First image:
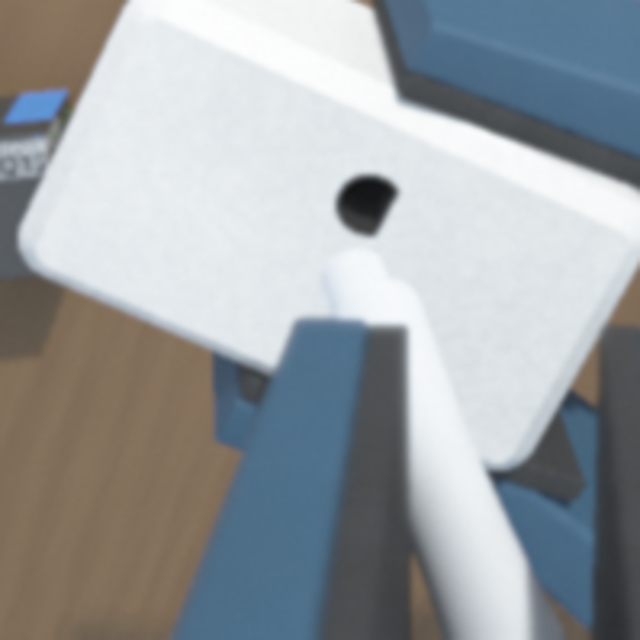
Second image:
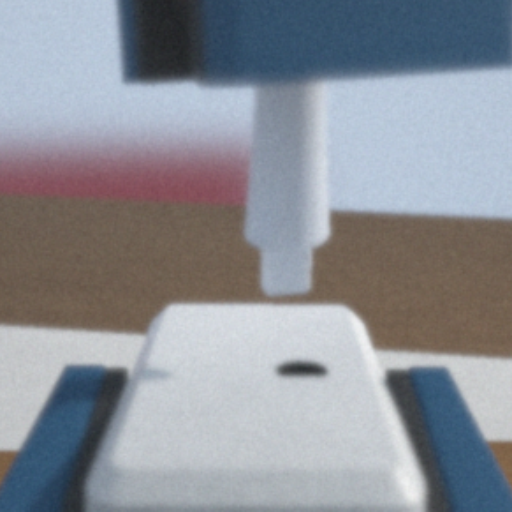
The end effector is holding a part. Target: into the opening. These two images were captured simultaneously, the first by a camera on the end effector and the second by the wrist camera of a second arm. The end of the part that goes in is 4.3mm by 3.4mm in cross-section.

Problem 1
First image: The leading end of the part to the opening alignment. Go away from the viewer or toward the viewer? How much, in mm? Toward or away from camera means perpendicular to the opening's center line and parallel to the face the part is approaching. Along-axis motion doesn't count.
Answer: 1.5 mm toward
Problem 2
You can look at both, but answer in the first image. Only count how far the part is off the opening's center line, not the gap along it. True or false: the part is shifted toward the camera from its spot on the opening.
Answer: False
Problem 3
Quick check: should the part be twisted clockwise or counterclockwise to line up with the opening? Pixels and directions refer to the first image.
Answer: clockwise
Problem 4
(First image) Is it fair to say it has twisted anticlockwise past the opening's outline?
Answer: Yes
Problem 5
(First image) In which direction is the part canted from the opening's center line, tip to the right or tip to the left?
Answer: Left
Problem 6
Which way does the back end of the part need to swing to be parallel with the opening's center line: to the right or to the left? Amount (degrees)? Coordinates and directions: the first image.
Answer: 20° left
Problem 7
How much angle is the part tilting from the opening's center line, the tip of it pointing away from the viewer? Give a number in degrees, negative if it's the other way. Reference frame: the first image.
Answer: -7
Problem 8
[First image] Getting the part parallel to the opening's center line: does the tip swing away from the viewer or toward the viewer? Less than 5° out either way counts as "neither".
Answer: Away
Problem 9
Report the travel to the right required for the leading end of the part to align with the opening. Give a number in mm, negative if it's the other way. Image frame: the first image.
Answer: 0.4
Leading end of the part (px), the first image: [351, 276]
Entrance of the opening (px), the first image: [369, 205]
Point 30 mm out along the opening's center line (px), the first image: [330, 460]
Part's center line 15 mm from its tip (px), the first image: [416, 433]
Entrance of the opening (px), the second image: [301, 370]
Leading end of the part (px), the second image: [285, 286]
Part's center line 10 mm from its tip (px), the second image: [287, 189]
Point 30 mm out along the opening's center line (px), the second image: [305, 39]
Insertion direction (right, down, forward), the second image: [-0.01, 1.00, 0.04]
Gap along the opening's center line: 7.7 mm
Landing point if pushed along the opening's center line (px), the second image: [284, 370]
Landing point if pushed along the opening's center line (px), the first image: [360, 223]
